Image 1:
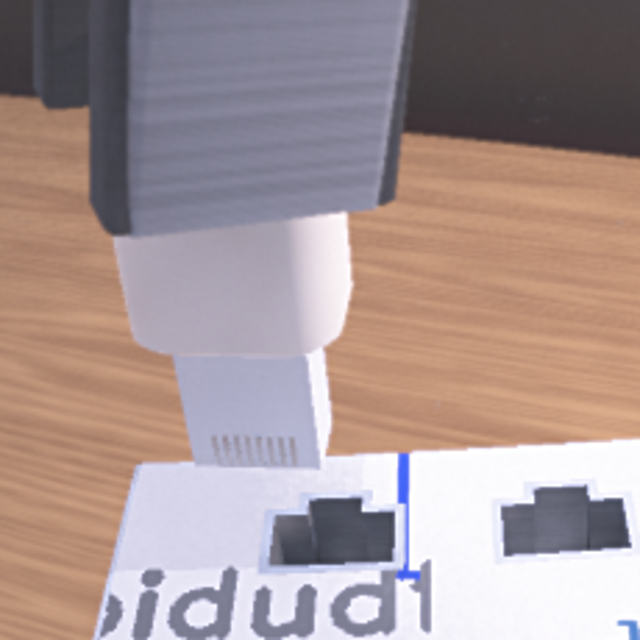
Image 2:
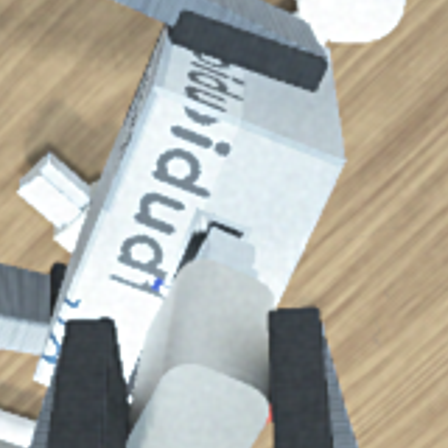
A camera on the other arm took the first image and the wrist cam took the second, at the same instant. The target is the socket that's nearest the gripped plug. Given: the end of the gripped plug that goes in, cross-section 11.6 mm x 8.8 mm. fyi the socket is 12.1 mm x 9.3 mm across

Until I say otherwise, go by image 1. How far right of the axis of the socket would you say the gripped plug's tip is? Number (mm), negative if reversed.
-4.7

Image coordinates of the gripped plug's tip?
[264, 445]

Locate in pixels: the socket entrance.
[332, 538]

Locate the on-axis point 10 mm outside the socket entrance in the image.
[318, 461]

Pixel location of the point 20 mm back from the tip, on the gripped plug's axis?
[236, 259]

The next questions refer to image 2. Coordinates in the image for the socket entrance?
[207, 256]

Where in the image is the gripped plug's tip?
[216, 267]

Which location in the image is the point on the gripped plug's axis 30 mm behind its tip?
[202, 384]

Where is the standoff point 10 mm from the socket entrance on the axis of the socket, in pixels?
[204, 287]

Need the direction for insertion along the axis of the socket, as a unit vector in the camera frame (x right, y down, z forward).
[-0.06, -0.24, 0.97]

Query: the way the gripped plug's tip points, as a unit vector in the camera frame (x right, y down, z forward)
[-0.03, -0.27, 0.96]

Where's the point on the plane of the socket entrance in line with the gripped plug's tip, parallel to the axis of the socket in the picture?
[219, 230]

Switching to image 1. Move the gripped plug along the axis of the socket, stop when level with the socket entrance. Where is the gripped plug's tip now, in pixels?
[284, 540]

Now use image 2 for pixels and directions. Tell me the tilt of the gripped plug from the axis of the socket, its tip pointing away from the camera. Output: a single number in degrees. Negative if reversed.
-1.5

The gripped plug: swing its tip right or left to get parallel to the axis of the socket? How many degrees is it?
Left, 1.1 deg

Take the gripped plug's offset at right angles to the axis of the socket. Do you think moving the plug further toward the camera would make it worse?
Yes

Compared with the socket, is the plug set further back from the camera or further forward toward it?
Further forward
